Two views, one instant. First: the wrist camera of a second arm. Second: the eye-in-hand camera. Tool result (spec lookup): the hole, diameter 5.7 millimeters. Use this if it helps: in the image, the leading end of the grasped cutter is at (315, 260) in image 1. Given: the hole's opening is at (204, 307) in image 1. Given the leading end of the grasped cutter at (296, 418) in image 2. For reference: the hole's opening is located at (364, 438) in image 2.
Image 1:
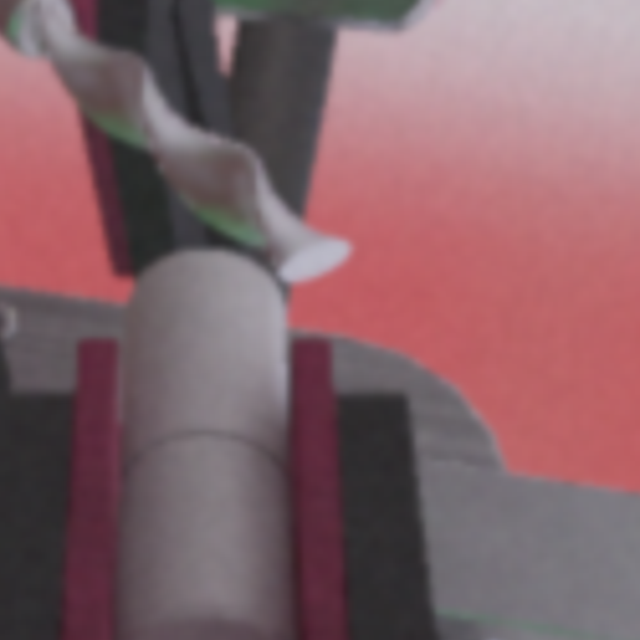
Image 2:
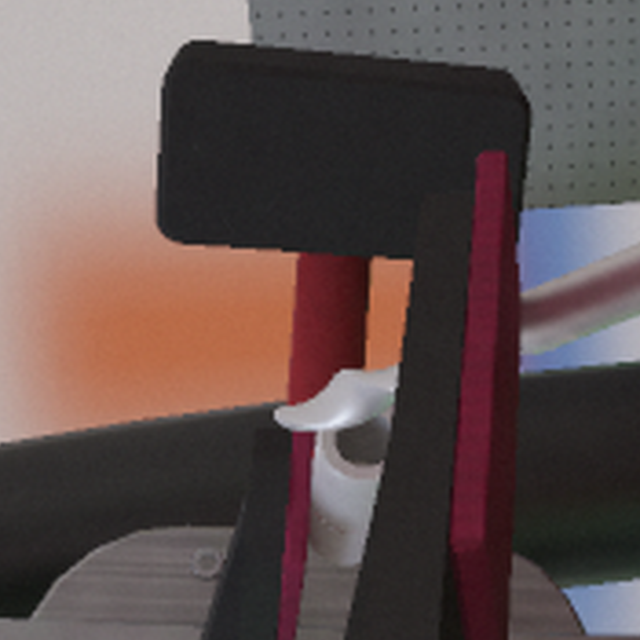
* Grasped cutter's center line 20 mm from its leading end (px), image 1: (134, 104)
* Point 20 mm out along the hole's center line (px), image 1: (204, 106)
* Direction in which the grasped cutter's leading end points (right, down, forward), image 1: [0.55, 0.54, -0.64]
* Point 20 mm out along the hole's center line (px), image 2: (381, 357)
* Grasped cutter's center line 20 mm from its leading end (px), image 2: (436, 362)
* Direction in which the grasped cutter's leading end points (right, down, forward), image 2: [-0.72, 0.31, 0.63]
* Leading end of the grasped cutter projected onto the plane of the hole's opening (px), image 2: (295, 435)
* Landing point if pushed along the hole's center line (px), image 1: (317, 308)
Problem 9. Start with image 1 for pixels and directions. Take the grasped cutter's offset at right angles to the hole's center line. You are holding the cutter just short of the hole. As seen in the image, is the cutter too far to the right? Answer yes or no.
Yes
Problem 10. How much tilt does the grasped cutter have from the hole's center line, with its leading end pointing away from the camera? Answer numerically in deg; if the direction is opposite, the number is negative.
-0.6
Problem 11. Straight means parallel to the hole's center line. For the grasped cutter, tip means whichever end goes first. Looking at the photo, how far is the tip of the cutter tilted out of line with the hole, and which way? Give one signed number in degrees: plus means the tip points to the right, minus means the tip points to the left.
33.2°
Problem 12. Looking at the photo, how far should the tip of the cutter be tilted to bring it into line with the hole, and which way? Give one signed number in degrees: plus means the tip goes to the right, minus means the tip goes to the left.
-33.2°
